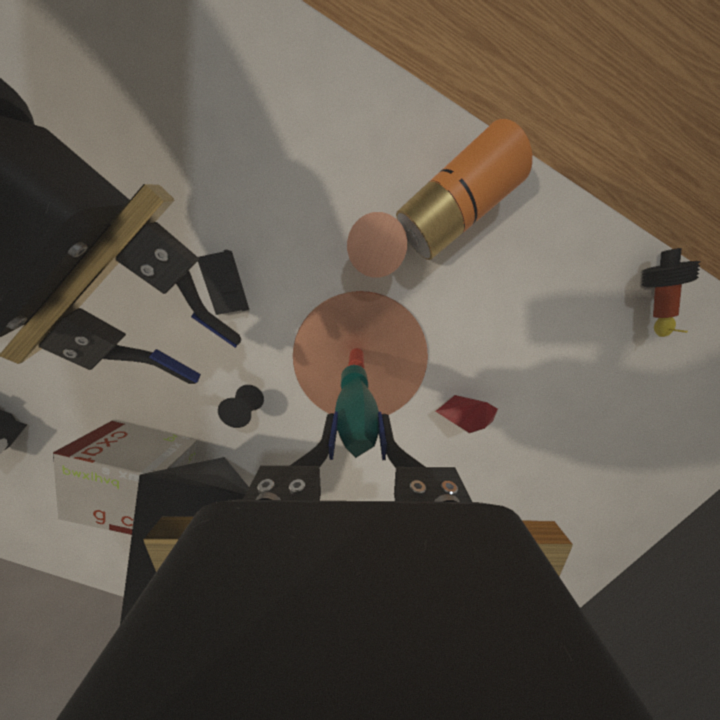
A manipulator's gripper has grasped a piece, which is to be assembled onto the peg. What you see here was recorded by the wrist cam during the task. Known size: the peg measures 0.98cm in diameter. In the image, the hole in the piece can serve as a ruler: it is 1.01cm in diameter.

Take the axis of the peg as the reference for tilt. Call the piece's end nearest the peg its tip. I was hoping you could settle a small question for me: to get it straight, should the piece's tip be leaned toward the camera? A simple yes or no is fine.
No

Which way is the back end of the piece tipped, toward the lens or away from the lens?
Away from the lens

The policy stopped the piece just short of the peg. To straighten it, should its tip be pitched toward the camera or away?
Its tip should be pitched away from the camera.

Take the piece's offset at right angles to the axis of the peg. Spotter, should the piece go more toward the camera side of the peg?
Yes

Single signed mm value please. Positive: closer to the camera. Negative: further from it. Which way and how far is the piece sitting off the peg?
-3.2

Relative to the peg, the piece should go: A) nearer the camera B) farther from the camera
A

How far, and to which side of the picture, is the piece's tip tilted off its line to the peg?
4° to the left

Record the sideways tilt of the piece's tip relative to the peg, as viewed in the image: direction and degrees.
Left, 4°

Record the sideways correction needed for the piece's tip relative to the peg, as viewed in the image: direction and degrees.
Right, 4°

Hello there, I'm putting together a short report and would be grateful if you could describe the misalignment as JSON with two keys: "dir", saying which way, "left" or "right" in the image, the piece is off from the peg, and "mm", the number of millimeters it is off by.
{"dir": "left", "mm": 1.1}

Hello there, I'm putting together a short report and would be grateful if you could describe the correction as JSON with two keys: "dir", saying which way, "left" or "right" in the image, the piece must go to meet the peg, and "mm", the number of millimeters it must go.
{"dir": "right", "mm": 1.1}

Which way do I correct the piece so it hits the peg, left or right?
right
